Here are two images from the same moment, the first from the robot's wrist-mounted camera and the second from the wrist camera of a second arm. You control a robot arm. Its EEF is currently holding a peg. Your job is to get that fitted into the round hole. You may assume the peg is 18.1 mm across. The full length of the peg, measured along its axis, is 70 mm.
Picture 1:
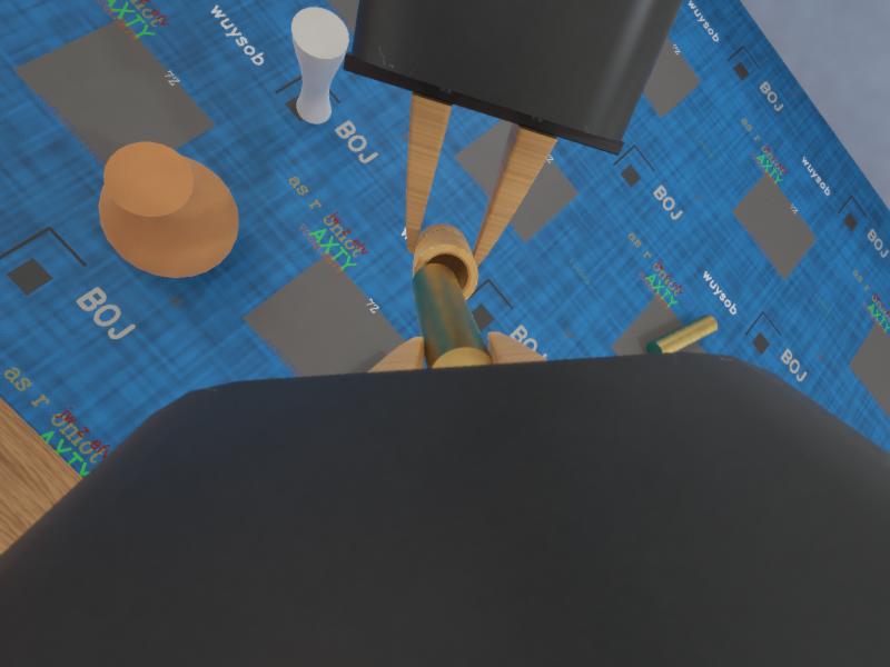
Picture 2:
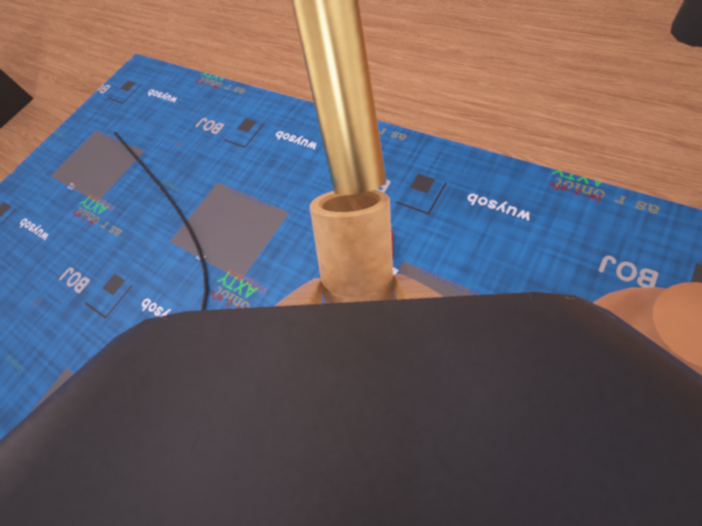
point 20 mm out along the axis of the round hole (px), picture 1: (448, 292)
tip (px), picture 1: (434, 285)
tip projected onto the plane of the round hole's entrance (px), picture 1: (434, 282)
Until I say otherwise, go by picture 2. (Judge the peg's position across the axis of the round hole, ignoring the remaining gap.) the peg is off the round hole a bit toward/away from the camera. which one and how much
away, 3.4 mm
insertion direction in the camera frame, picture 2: [0.09, 0.87, 0.48]
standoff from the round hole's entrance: 3.7 mm
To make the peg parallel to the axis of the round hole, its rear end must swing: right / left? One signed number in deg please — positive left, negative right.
-6
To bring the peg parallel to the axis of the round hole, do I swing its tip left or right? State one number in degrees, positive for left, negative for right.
6
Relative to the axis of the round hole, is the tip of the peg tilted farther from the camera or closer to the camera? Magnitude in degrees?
closer, 2°
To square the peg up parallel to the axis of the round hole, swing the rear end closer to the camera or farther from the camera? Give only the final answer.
closer
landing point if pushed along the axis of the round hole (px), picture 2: (360, 196)
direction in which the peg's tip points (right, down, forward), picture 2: [0.19, 0.87, 0.45]
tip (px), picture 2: (359, 185)
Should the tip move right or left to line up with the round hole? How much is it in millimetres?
left, 3.9 mm
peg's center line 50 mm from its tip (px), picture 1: (452, 342)
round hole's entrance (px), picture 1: (445, 276)
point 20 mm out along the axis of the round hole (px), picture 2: (343, 138)
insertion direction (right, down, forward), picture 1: [-0.05, -0.39, 0.92]
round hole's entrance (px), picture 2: (349, 200)
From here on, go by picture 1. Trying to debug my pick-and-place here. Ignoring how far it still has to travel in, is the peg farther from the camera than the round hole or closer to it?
Farther
